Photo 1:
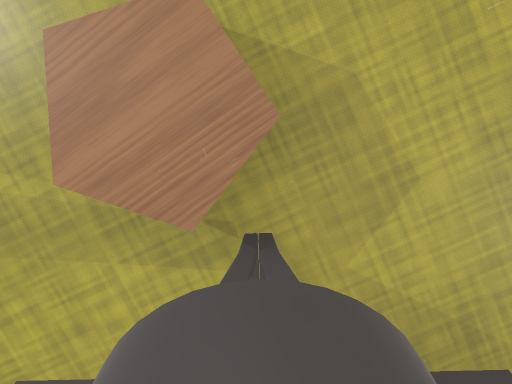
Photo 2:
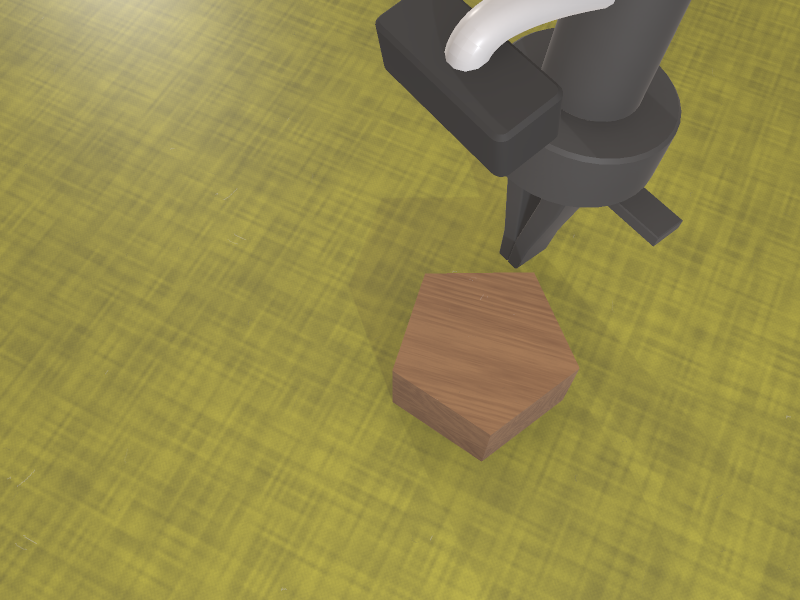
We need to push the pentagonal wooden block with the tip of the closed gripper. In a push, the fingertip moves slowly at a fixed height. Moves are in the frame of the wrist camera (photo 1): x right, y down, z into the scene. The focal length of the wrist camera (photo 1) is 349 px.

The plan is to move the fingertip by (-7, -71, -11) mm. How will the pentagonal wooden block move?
It slides, and turns counterclockwise by about 30° (seen from above).
